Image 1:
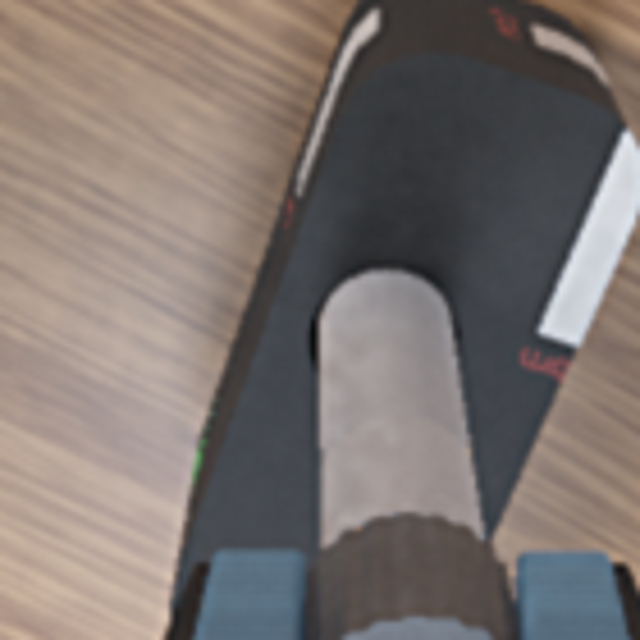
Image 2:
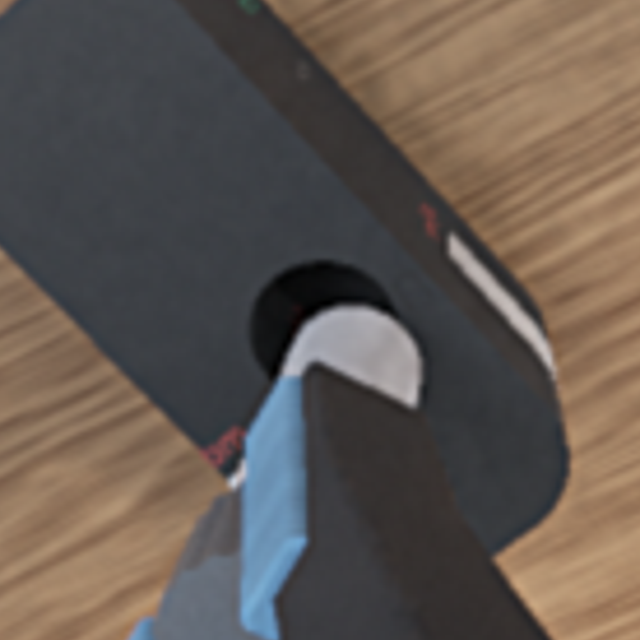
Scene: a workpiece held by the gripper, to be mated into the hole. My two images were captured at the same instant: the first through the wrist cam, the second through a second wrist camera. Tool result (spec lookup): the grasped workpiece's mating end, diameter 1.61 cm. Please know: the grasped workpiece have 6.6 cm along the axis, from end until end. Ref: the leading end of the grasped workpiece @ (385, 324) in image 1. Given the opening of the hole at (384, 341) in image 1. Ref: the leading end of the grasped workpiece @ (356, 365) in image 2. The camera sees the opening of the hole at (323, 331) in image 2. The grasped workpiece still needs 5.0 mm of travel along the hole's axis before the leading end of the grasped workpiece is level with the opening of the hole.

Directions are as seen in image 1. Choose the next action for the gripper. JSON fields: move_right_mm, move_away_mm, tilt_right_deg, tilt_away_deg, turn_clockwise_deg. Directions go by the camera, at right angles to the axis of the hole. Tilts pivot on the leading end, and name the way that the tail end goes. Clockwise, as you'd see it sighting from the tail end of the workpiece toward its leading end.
{"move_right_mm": -0.1, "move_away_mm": 4.9, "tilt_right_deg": -2, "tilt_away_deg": -5, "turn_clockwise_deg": 0}
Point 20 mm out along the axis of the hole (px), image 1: (386, 417)
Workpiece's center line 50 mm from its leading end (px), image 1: (406, 587)
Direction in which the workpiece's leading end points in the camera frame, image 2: [0.17, -0.29, 0.94]
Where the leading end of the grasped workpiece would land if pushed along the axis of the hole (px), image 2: (357, 349)
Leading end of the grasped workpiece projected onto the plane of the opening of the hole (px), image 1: (384, 306)
